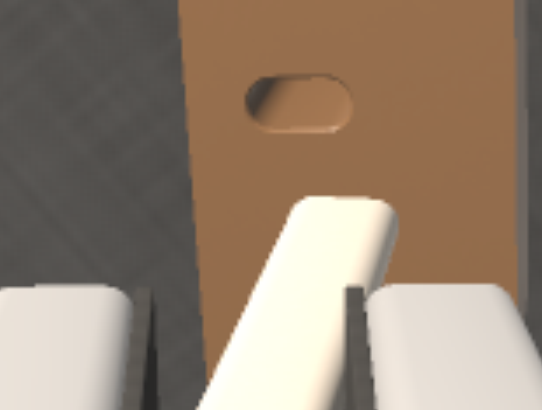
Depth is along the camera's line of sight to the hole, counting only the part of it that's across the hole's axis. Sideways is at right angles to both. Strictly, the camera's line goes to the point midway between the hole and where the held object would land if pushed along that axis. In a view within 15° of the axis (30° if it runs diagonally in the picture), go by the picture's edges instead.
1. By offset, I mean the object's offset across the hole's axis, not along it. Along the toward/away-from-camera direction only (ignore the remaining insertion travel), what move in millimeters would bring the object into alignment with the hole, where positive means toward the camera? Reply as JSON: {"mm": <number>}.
{"mm": 2}
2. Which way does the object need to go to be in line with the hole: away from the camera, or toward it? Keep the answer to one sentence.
It needs to go toward the camera.
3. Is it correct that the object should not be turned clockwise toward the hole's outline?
Yes
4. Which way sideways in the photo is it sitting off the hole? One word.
right
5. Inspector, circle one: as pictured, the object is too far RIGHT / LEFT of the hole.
Right
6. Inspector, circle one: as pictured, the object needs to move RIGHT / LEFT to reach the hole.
Left
